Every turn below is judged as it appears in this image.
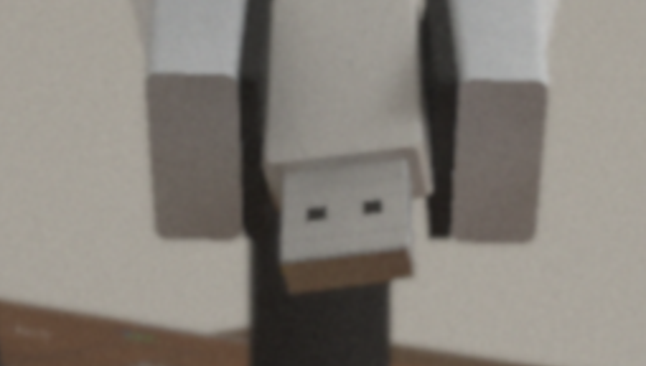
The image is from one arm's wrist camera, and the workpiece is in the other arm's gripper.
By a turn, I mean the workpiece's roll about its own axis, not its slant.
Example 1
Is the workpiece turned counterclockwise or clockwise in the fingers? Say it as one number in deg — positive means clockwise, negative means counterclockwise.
-11
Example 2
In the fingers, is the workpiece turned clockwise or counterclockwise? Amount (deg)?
counterclockwise, 11°
